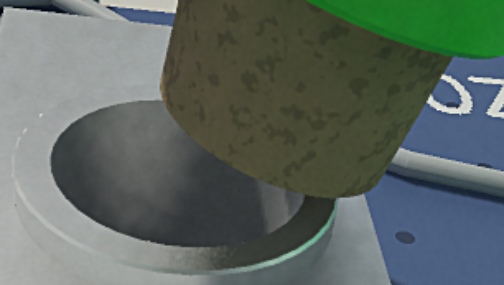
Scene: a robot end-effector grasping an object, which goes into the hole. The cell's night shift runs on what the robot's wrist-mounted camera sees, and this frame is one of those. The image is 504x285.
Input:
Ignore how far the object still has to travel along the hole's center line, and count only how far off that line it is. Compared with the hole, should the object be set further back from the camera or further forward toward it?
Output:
Further forward
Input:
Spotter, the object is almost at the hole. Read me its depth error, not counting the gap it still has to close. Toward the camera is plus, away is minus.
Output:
-3 mm
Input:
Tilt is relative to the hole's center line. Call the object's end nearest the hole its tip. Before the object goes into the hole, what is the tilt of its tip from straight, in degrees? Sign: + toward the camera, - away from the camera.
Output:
+3°
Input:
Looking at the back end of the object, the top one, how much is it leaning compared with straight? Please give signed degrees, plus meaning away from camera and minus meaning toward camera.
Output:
+3°
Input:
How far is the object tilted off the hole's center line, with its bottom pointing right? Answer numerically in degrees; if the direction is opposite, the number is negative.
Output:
-13
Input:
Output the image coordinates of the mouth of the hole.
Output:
(182,167)
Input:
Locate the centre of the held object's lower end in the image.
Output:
(276,123)
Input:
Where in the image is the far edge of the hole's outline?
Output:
(193,102)
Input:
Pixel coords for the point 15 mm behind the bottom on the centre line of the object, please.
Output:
(320,14)
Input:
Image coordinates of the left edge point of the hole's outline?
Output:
(52,148)
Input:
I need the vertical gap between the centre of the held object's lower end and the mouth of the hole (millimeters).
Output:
7 mm
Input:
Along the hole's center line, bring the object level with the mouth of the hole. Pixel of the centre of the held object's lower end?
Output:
(270,166)
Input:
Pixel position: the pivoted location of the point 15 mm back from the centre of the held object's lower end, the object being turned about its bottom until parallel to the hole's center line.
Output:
(293,8)
